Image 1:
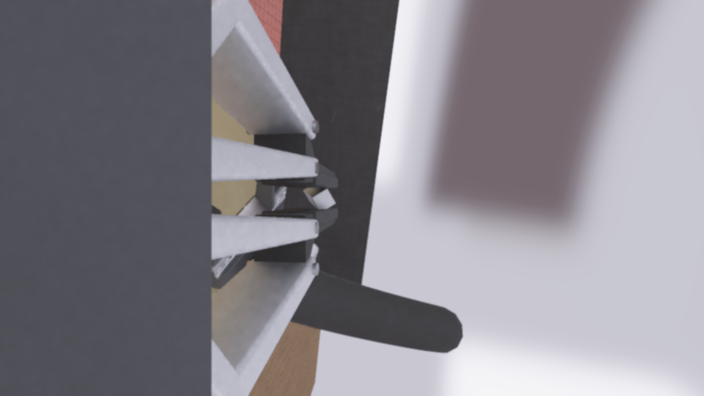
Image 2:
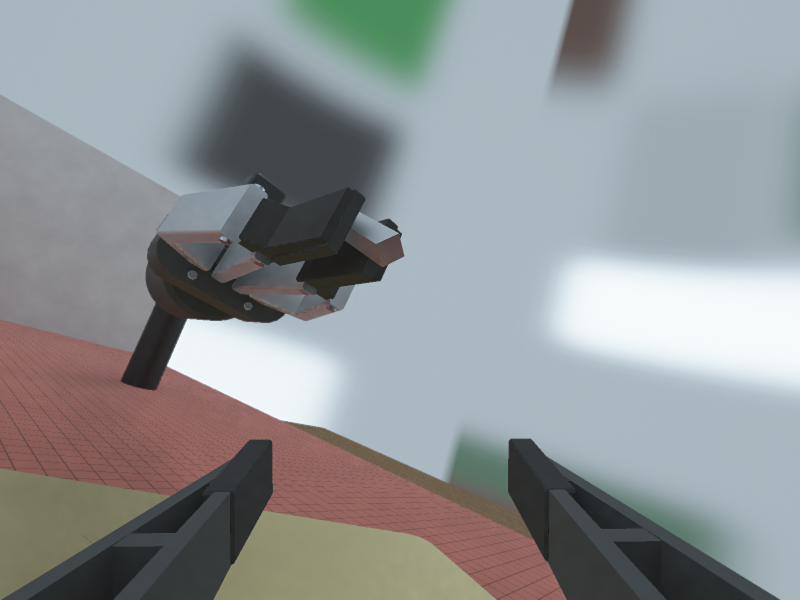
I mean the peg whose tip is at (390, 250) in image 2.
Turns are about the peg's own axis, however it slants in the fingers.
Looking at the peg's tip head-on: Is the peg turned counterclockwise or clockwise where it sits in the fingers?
clockwise

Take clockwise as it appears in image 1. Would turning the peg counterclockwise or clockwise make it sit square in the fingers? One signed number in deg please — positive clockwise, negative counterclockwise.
32

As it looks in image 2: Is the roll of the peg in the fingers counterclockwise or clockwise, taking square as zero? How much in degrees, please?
clockwise, 32 deg
